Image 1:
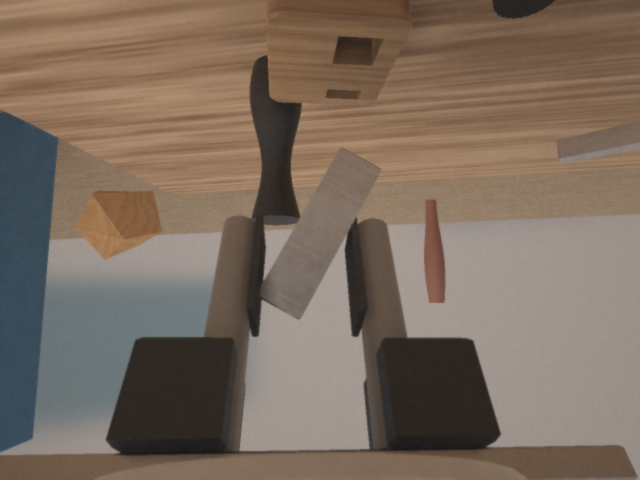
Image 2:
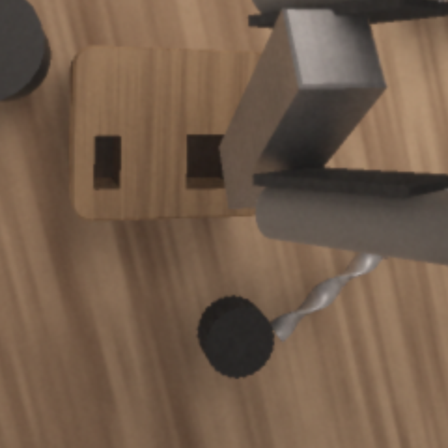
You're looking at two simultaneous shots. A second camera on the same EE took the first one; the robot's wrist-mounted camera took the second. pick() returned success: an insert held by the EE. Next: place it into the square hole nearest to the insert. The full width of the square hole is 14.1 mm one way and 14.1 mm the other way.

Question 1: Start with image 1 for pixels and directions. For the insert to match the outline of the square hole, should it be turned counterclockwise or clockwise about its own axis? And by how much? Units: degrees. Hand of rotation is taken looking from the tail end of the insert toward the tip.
2° clockwise
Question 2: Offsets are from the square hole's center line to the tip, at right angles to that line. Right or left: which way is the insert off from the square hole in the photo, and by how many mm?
Left, 0.8 mm
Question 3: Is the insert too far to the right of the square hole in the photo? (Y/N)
N
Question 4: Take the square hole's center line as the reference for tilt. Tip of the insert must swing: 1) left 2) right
1
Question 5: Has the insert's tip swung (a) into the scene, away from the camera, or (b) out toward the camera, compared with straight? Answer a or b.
a
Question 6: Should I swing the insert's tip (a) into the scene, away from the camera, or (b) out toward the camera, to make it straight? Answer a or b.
b
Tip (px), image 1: (357, 165)
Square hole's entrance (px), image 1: (356, 51)
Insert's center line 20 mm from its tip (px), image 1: (327, 220)
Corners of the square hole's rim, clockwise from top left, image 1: (338, 36), (383, 38), (372, 65), (332, 63)
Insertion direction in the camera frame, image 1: [-0.02, -0.99, 0.14]
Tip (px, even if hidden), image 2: (255, 176)
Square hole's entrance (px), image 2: (213, 161)
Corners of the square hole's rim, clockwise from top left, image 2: (186, 134), (240, 134), (239, 188), (185, 189)
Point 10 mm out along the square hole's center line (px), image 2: (222, 166)
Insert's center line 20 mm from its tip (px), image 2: (281, 133)
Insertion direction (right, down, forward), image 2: [-0.28, -0.03, 0.96]
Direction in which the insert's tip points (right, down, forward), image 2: [-0.24, 0.47, 0.85]
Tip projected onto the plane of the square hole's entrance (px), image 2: (214, 158)
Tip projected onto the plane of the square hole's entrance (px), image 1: (354, 50)
